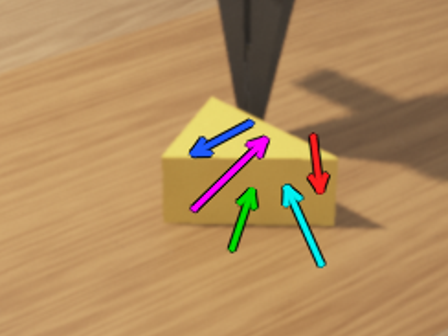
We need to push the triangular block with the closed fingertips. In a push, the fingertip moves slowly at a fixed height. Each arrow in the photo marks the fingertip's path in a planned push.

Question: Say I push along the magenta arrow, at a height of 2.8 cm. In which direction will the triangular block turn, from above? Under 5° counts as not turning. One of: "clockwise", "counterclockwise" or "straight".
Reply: counterclockwise
